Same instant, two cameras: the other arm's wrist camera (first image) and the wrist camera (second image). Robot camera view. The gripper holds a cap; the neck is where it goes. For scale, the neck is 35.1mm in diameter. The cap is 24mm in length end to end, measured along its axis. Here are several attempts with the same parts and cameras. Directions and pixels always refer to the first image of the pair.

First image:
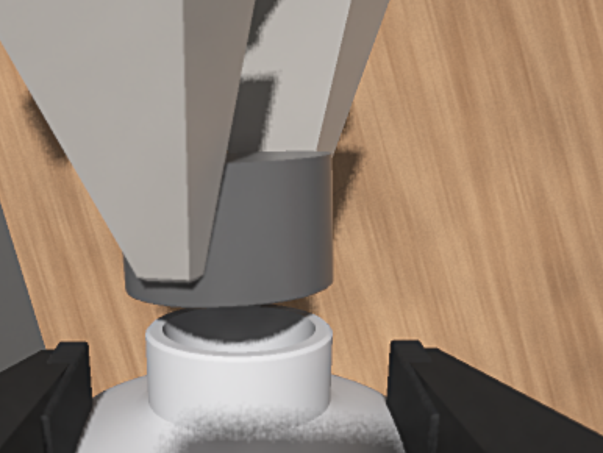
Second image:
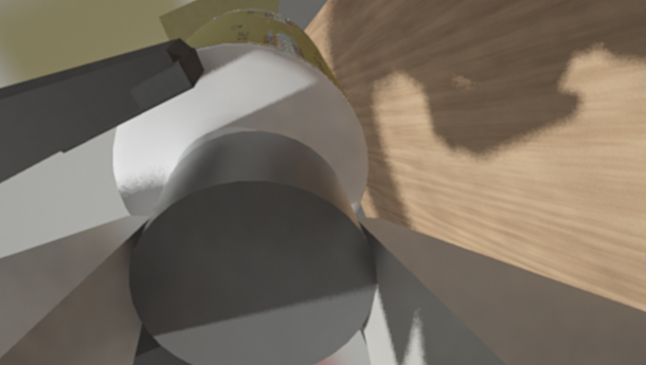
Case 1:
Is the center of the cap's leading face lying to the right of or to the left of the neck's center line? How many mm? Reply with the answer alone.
Left, 1.7 mm
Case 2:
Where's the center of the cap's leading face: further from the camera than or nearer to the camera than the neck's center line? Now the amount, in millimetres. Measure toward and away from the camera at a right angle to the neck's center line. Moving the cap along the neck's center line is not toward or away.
Further, 5.9 mm
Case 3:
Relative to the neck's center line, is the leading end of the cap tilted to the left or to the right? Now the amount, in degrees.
Right, 2°
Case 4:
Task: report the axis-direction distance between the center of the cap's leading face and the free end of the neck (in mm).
6.8 mm

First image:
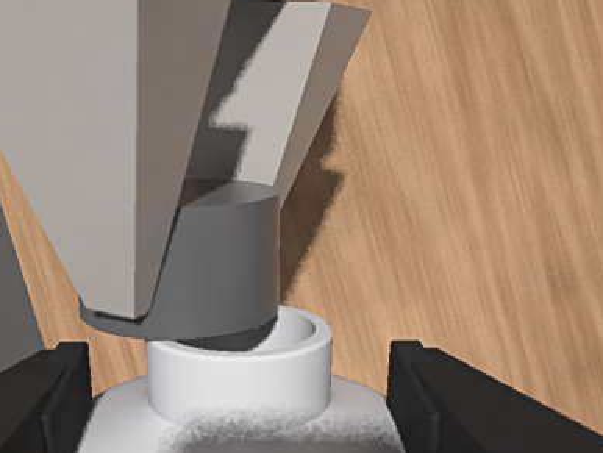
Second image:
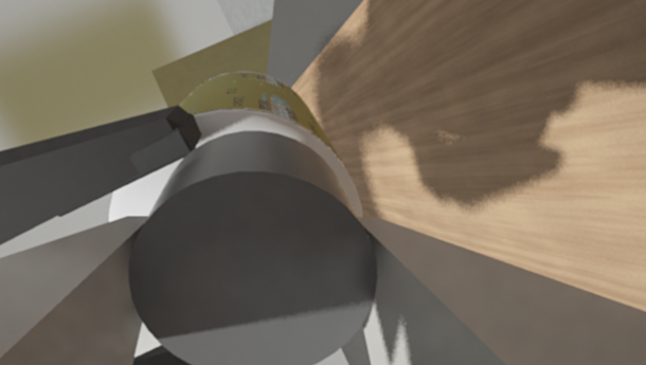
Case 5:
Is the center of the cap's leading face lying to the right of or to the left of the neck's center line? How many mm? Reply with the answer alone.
Left, 11.5 mm
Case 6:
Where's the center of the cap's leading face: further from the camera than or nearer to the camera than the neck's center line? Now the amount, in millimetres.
Further, 11.6 mm
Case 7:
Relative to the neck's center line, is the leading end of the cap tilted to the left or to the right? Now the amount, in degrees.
0°
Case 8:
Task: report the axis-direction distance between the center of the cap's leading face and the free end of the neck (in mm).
0.1 mm

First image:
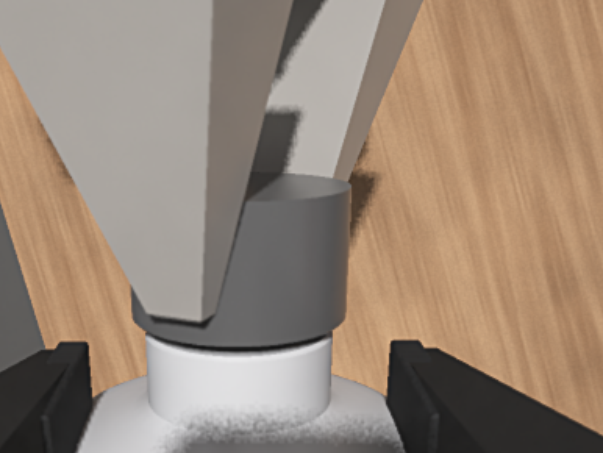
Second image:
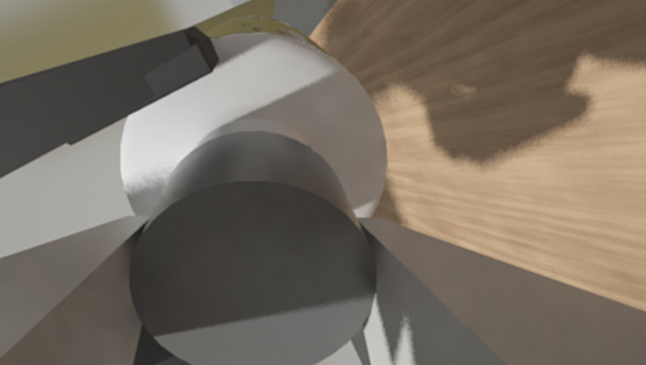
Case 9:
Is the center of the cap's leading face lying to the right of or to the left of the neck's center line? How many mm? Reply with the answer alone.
0.0 mm
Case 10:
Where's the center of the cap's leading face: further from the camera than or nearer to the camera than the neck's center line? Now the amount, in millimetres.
0.0 mm
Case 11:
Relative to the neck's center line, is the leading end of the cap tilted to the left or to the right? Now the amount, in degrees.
0°
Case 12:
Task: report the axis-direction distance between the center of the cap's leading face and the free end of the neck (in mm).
2.7 mm

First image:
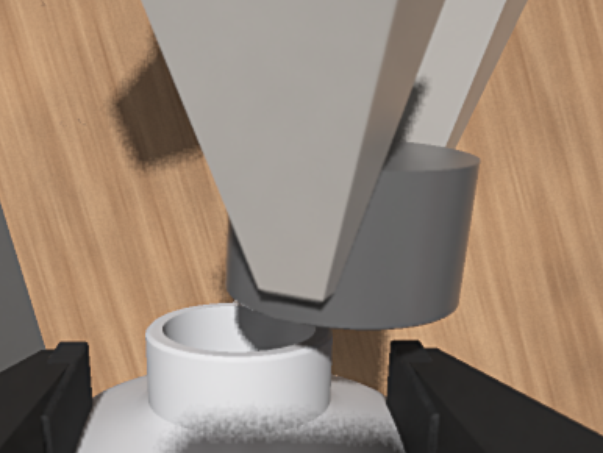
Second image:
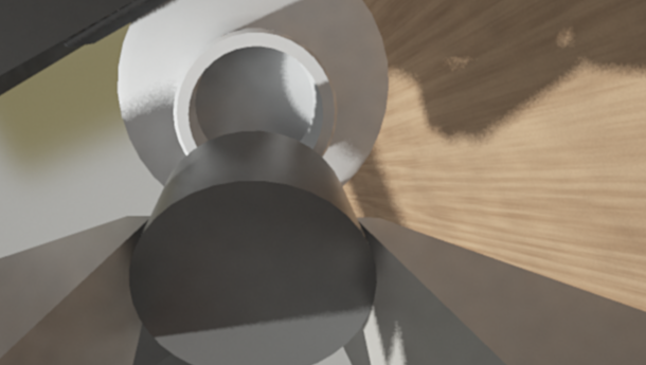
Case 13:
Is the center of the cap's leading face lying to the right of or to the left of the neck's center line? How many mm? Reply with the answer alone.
Right, 18.1 mm
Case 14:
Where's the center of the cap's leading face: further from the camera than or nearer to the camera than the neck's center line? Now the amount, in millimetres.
Nearer, 8.2 mm
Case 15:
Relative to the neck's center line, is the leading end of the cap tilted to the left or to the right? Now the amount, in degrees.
Left, 3°
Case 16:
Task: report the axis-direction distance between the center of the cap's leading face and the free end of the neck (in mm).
9.3 mm

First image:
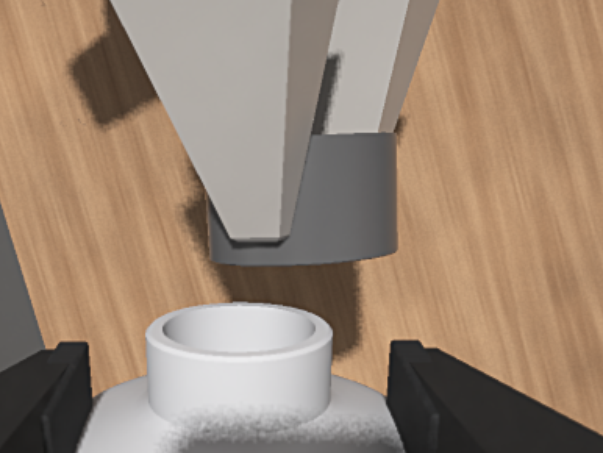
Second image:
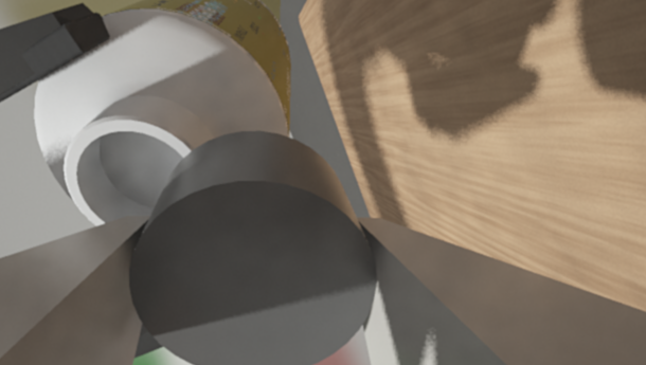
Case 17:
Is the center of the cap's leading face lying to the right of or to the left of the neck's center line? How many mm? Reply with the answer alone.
Right, 12.6 mm
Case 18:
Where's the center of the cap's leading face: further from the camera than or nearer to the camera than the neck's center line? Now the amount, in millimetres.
Further, 24.7 mm
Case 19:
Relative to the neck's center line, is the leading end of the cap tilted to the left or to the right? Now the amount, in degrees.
Right, 3°
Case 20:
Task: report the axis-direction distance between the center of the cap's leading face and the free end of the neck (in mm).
8.5 mm
